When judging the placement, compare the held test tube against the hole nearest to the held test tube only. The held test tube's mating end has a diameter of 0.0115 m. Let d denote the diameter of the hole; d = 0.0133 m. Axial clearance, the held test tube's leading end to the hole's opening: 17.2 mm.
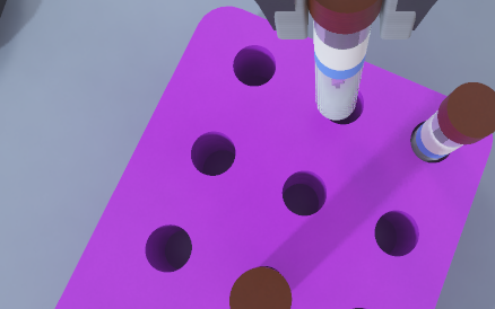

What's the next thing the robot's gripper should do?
Tilt the held test tube's top 3.7° right, pivoting on its tip. Move the held test tube 3.5 mm right and 3.0 mm up in the image. Then slide it straight in.

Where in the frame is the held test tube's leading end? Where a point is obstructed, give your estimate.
(336, 101)

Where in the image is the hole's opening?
(342, 103)

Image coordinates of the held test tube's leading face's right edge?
(354, 101)

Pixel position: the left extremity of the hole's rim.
(321, 103)

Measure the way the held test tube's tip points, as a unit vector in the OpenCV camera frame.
[-0.01, 0.30, 0.95]

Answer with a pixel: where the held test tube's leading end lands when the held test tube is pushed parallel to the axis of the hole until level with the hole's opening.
(331, 112)

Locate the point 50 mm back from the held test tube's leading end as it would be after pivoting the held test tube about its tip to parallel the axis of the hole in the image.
(354, 54)
